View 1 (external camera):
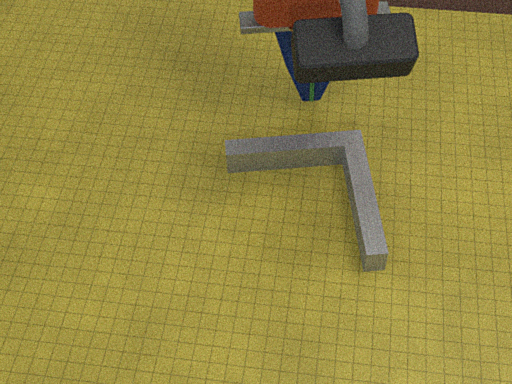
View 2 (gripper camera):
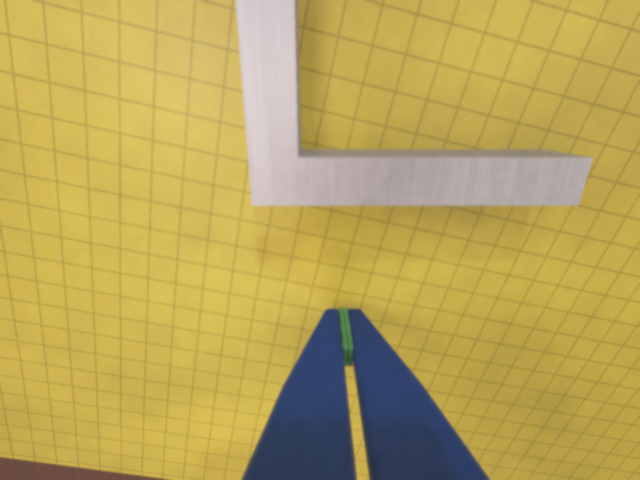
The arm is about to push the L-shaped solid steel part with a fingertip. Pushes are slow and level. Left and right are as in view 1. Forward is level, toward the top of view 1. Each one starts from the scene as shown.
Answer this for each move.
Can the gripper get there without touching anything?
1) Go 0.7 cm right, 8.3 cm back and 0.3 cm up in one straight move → No
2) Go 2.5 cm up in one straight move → Yes
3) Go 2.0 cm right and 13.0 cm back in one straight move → No
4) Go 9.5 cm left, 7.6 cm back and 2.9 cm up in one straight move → Yes
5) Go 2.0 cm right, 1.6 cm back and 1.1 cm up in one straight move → Yes
